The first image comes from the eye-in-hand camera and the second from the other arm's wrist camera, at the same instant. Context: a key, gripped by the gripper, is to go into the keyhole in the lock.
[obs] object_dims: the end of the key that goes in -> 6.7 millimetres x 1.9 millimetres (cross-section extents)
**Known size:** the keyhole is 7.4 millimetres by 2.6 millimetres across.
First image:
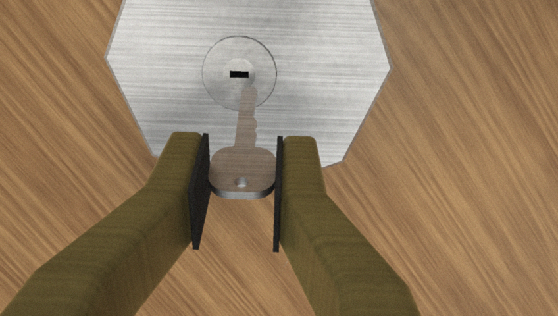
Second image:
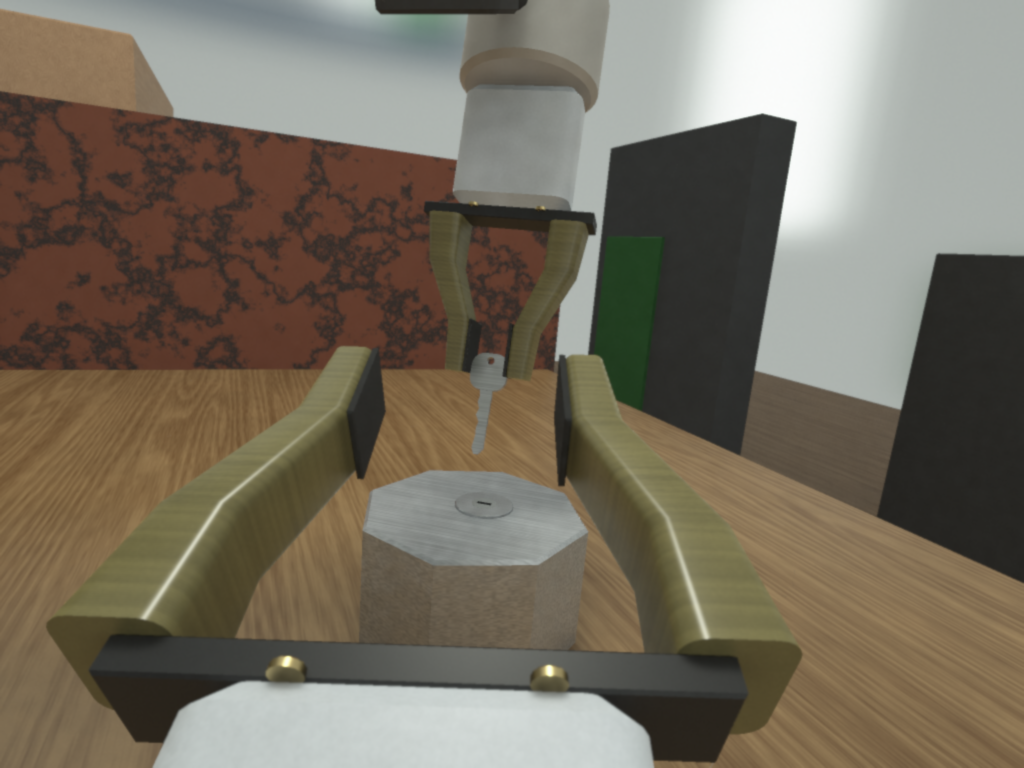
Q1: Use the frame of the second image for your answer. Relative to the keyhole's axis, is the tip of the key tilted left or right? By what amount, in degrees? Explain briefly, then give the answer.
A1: Tip at [475, 454]
50 mm back along its center line: [492, 356]
If it were straight, that would be at [482, 354]
The difference has a component of 9.5 px right
At about 2.03 px/mm, that's 9.5 / 2.03 = 4.7 mm
Its back end leans asin(4.7 / 50) = 5° that way, so its tip points left
So: left, 5°
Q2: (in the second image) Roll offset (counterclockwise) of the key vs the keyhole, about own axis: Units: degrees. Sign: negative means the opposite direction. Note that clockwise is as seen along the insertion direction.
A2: 0
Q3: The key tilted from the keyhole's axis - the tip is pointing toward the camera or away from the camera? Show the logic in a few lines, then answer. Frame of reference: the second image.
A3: If it were straight, the key would be seen about 71° from end-on
It's seen about 92° from end-on
Its back end leans 92 - 71 = 21° away from the camera, so its tip points toward the camera
So: toward
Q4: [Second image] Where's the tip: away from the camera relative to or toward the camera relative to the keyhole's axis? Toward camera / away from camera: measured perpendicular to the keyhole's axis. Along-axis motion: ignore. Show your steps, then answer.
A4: The second image: tip at [475, 454], keyhole at [484, 503]
The first image: tip at [251, 88], keyhole at [239, 74]
Let g be the gap along the axis, d the offset away from the second image's camera, and s the offset to the right in the second image
s ≈ -6.2 mm
In the second image it looks 23.5 mm out along the axis: 0.92 g + 0.4 d = 23.5
In the first image it looks 2.7 mm out along the axis: 0.21 g + 0.77 d + 0.6 s = 2.7
Solving: g = 24.9 mm, d = 1.6 mm
So: away
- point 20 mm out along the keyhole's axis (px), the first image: [234, 85]
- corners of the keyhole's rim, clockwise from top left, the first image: [229, 70], [248, 71], [248, 78], [229, 77]
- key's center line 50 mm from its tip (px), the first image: [240, 192]
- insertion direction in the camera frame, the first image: [0.01, -0.35, 0.94]
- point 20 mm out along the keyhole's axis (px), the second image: [487, 465]
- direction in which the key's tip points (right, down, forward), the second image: [-0.16, 0.97, -0.16]
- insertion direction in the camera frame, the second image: [-0.08, 0.97, 0.21]
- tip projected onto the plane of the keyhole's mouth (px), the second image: [472, 501]
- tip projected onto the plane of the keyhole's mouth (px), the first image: [255, 74]
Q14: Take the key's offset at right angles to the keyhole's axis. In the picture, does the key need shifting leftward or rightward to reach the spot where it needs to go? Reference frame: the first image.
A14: It needs shifting leftward.
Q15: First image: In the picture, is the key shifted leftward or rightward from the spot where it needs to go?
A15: It's shifted rightward.
